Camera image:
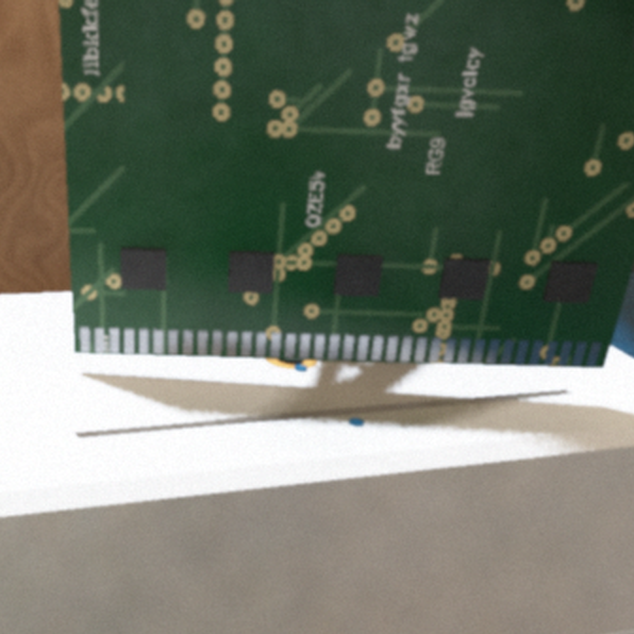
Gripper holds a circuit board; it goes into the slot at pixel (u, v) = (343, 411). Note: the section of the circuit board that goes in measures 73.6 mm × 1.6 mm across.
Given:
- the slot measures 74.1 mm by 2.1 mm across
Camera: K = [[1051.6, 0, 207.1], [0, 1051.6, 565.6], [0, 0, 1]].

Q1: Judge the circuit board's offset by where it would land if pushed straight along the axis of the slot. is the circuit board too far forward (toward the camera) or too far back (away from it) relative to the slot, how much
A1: too far back, 7.3 mm
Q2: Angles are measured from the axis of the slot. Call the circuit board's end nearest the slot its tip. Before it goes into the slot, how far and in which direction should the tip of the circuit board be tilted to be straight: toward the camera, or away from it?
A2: 4° toward the camera
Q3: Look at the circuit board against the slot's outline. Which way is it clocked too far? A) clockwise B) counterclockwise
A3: A
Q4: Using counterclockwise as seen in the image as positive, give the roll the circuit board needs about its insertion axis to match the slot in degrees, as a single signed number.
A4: 19
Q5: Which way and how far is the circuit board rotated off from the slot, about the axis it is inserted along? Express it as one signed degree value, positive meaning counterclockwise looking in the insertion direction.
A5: -19°
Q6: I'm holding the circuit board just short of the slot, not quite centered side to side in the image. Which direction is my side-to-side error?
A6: Leftward.
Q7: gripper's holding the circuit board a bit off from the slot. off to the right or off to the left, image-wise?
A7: to the left
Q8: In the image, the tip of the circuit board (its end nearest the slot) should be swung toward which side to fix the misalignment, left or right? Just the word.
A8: left
